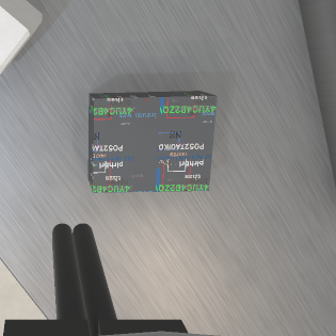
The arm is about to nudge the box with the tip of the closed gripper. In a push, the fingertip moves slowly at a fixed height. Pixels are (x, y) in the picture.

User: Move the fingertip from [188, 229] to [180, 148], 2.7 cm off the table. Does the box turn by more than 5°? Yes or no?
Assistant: Yes
